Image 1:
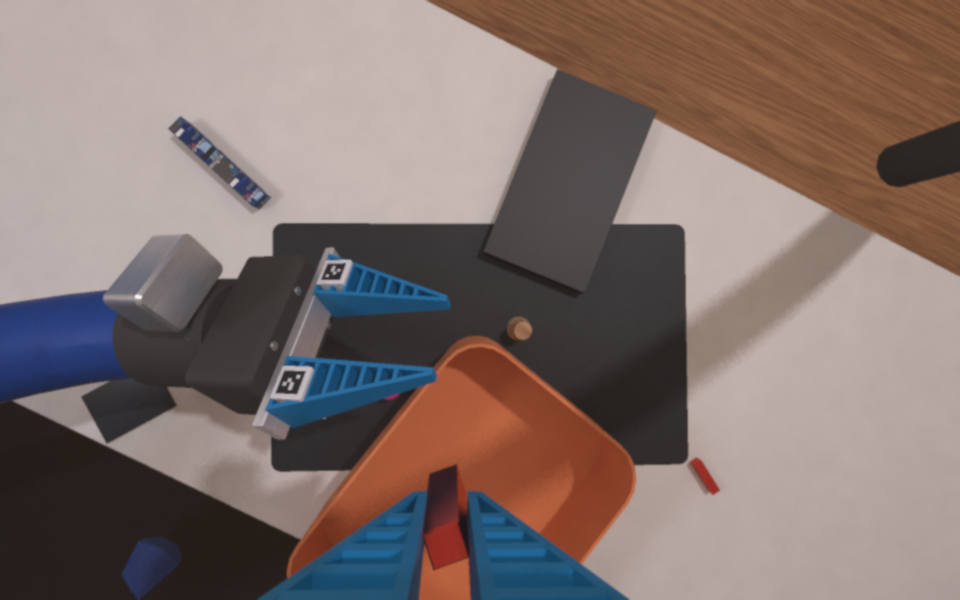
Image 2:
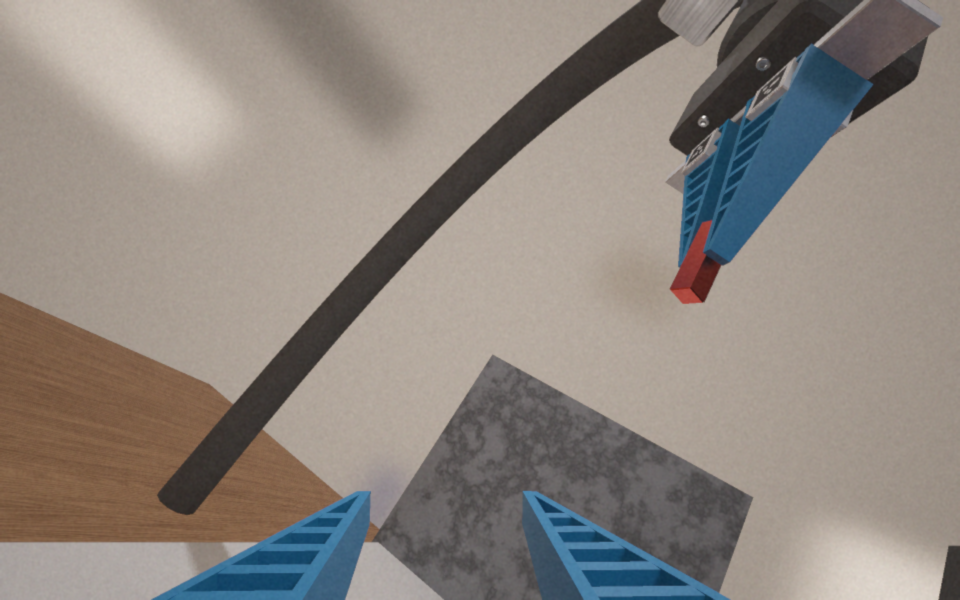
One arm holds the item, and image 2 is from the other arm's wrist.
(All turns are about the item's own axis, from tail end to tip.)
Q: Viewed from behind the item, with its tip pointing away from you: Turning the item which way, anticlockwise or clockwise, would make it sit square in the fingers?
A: clockwise

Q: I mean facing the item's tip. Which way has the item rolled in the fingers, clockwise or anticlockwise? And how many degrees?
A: clockwise, 19°

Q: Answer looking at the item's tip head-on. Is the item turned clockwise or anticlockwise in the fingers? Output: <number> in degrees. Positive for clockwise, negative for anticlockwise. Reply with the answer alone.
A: 19

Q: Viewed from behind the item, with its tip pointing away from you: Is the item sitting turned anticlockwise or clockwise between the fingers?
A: anticlockwise
